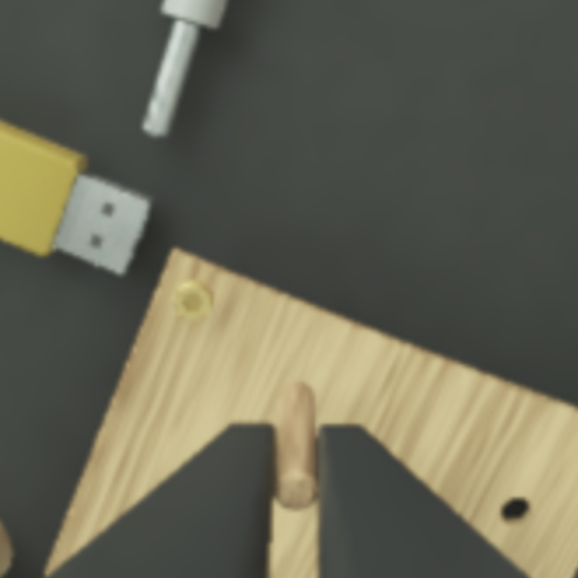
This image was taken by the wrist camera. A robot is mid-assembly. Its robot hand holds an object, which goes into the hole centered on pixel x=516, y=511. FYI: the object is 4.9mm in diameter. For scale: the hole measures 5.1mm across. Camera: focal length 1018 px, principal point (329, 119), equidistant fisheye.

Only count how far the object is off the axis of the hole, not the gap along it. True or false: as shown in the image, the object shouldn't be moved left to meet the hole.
True
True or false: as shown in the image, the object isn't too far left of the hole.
False
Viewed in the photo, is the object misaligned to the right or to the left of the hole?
Left
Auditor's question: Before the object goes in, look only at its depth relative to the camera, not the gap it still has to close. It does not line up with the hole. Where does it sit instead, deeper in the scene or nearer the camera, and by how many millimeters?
Nearer the camera, 30.5 mm
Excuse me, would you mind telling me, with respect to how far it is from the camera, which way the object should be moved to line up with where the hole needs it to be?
Farther from the camera
